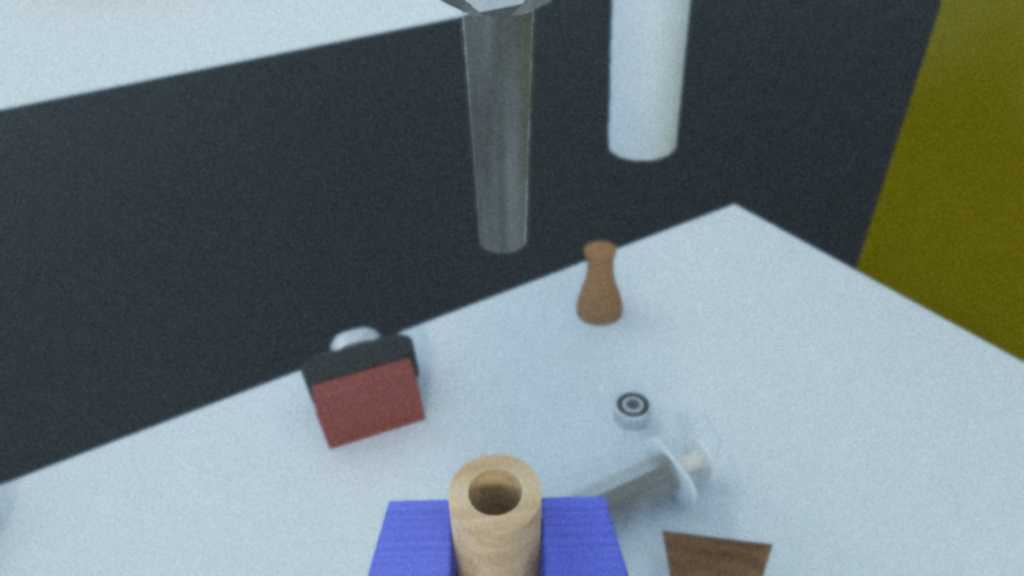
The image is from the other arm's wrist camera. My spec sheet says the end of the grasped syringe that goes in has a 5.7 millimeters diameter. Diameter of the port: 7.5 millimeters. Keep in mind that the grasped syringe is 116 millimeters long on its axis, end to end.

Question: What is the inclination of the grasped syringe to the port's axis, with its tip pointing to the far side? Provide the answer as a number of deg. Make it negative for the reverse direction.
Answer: 0
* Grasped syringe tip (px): (502, 240)
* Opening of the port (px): (495, 491)
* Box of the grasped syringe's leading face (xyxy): [480, 229, 525, 253]
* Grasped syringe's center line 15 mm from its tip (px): (499, 90)
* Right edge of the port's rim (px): (522, 490)
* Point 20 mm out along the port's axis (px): (490, 387)
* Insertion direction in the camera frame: [0.01, 0.81, 0.59]
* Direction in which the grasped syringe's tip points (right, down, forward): [0.01, 0.81, 0.59]
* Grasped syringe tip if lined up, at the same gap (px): (484, 241)
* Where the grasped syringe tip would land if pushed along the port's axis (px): (508, 491)
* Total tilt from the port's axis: 0°
